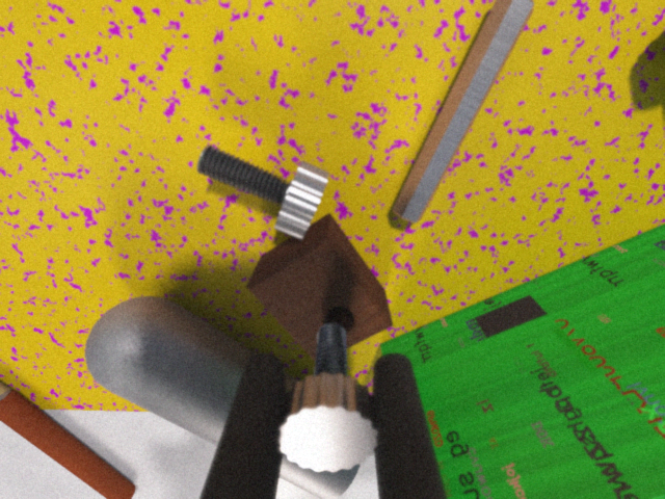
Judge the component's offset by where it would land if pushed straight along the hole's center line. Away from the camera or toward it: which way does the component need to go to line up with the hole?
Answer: toward
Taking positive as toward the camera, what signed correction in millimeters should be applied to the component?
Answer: +2 mm
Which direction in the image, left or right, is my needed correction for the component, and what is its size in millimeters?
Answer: Right, 2 mm
